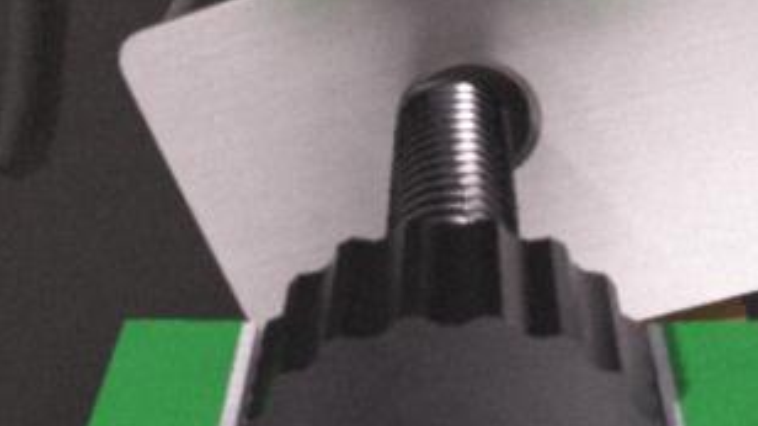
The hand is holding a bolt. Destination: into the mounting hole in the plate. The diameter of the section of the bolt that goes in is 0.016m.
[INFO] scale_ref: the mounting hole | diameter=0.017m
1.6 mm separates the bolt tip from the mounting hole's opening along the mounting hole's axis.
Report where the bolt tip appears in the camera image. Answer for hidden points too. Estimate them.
(452, 127)
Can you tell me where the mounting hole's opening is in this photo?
(469, 122)
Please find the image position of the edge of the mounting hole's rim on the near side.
(468, 66)
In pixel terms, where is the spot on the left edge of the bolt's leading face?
(399, 128)
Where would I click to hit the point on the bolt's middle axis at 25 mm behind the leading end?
(452, 229)
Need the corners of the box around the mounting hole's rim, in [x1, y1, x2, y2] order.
[407, 66, 530, 175]
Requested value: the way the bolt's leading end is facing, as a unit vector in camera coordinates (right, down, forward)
[0.02, -0.58, 0.82]
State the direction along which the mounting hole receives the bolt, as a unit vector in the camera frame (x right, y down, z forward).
[0.02, -0.58, 0.82]
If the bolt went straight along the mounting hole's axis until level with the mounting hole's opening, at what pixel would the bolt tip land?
(452, 121)
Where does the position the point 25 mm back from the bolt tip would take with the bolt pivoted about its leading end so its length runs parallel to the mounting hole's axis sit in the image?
(452, 229)
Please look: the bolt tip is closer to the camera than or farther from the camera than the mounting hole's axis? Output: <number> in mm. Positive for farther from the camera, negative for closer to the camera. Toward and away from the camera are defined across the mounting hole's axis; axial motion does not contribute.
-0.2
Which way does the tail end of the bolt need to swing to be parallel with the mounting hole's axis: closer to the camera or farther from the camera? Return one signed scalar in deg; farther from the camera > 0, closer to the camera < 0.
0.0
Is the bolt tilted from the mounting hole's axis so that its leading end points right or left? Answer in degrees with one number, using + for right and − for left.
0.0
